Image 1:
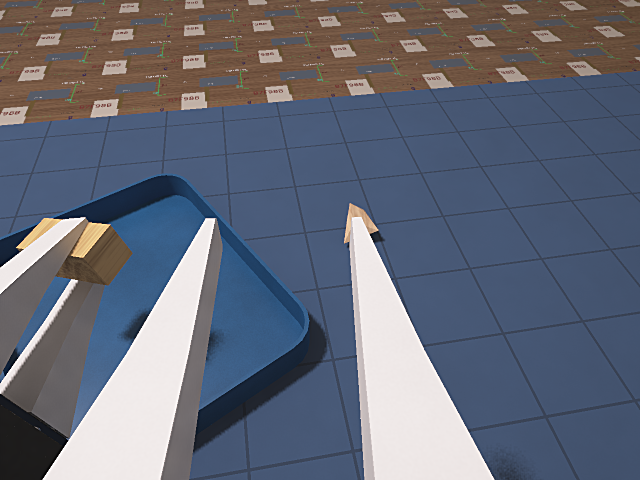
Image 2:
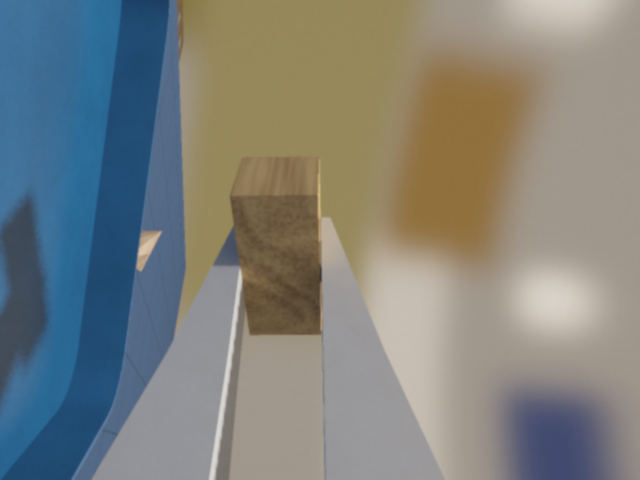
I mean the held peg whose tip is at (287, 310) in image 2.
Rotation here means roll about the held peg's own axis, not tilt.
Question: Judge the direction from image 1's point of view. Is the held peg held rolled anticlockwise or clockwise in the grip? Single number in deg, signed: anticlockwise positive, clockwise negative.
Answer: +1.2
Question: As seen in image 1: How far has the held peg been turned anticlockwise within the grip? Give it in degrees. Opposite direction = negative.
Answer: +1.2
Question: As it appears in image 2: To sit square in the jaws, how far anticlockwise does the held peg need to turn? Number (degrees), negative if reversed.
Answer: +1.2
